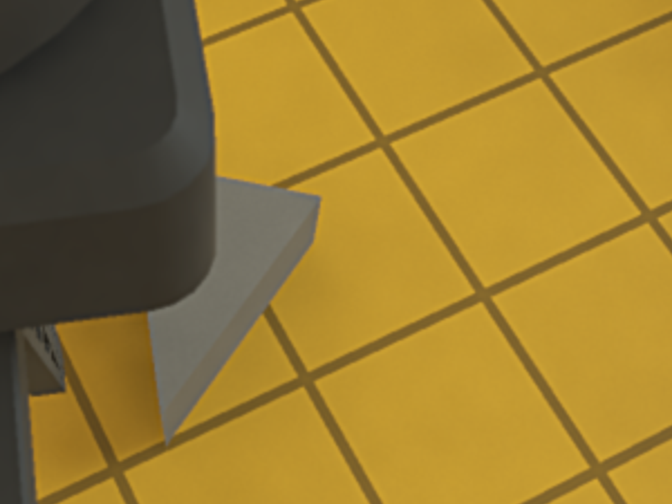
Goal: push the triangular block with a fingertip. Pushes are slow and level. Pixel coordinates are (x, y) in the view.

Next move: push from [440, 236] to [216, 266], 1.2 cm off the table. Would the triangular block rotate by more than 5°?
Yes
